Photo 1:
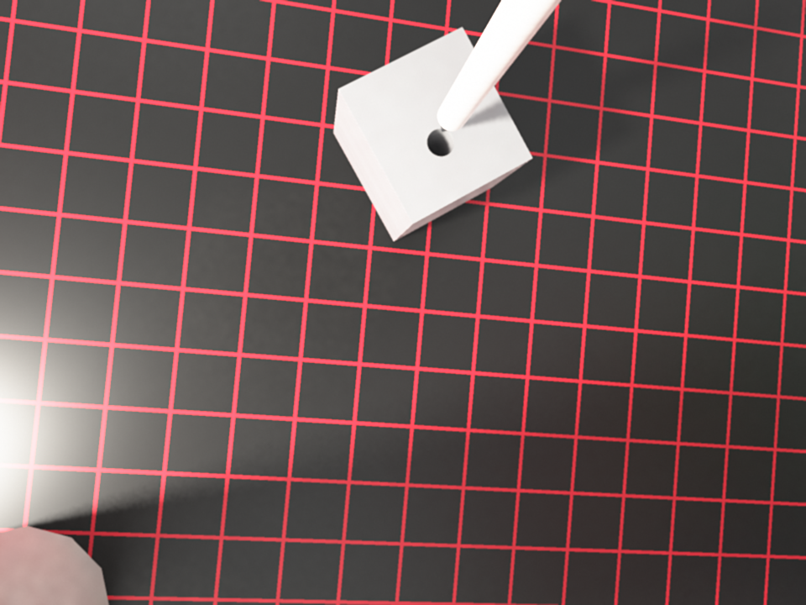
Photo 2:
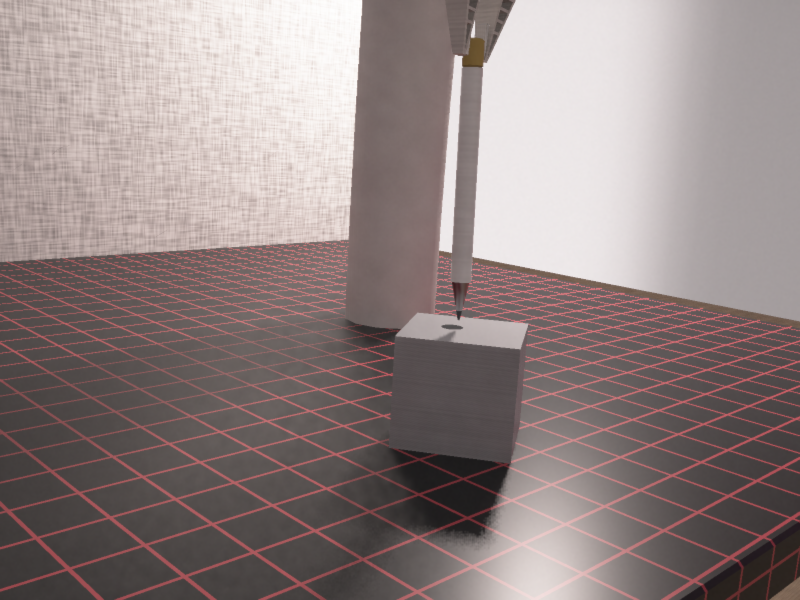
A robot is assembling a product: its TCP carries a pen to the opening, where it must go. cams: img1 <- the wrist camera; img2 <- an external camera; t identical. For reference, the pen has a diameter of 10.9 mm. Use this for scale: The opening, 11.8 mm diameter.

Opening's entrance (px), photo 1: [440, 142]
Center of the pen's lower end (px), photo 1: [442, 130]
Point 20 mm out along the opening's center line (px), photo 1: [451, 127]
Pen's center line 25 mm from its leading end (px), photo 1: [454, 112]
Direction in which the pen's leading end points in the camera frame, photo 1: [-0.11, -0.03, 0.99]
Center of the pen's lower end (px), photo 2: [458, 320]
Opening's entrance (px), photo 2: [452, 327]
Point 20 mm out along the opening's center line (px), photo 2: [454, 290]
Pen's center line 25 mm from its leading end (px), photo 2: [461, 273]
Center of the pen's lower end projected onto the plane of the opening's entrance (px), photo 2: [457, 328]
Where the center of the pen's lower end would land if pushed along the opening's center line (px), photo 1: [440, 133]

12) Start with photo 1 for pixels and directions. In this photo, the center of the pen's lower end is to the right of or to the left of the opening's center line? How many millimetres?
0.1 mm left

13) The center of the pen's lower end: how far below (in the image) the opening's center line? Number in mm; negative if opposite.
-3.8

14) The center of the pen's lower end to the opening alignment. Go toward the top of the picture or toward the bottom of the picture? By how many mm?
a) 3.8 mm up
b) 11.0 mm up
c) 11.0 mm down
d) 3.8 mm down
d

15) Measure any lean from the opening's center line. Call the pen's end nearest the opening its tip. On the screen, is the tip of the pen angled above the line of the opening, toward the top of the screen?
Yes

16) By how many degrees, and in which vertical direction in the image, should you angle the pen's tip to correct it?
2.8° down

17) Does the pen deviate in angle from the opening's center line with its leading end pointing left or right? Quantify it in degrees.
2.3° right

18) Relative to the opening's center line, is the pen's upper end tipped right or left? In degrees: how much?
2.3° left

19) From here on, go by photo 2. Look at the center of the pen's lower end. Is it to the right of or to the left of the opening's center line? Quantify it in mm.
3.1 mm right

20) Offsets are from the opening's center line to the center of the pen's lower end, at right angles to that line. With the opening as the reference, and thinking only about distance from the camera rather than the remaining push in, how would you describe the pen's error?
Closer to the camera than the target

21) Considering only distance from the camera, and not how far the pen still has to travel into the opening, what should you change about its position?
Move it farther from the camera
